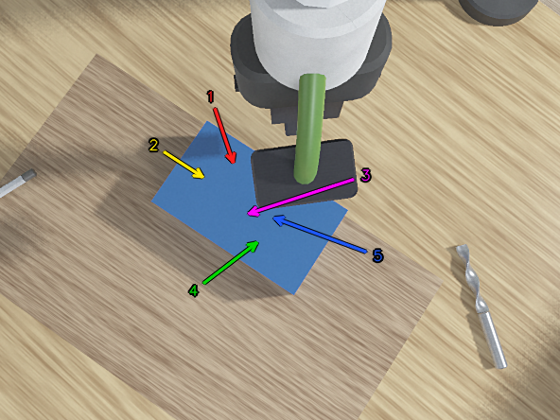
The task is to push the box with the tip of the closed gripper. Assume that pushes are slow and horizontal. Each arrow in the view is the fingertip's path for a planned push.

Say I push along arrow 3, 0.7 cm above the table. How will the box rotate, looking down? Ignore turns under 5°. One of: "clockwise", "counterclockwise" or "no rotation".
clockwise
